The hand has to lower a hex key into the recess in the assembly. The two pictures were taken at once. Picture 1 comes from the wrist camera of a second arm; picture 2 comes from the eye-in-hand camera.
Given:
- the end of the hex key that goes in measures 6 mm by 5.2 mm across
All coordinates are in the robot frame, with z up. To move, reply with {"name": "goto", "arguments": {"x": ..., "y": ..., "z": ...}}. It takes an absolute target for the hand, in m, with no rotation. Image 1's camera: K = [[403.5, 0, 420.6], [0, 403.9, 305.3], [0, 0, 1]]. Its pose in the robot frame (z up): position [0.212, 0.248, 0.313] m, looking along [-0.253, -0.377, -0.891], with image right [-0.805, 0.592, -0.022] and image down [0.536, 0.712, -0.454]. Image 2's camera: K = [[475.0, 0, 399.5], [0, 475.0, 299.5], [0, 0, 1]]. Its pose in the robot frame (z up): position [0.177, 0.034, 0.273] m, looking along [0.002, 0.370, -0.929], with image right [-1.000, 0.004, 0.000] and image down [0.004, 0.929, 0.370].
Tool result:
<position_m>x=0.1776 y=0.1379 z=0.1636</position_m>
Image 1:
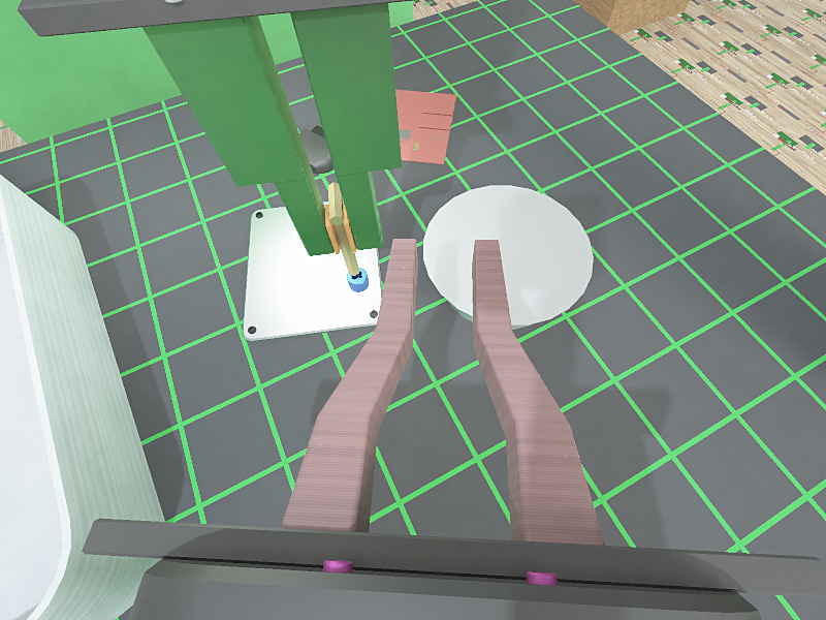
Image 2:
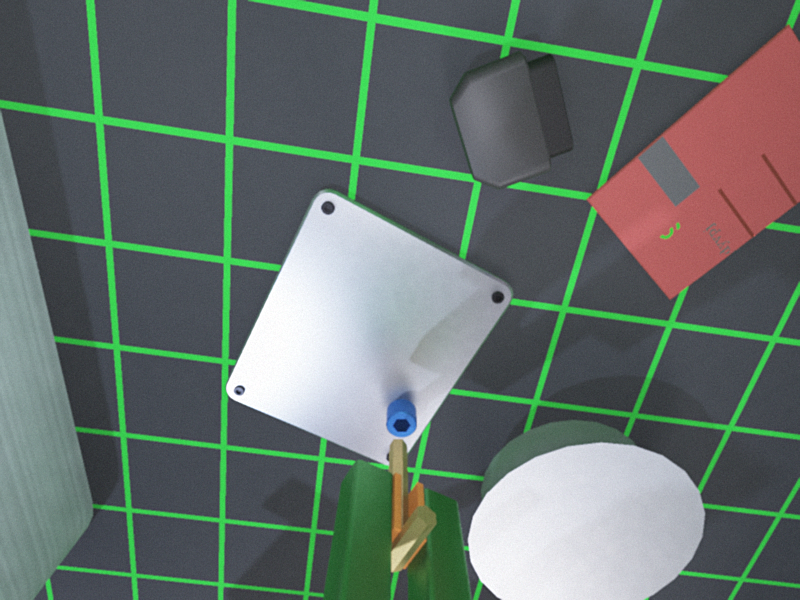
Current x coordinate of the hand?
0.1776
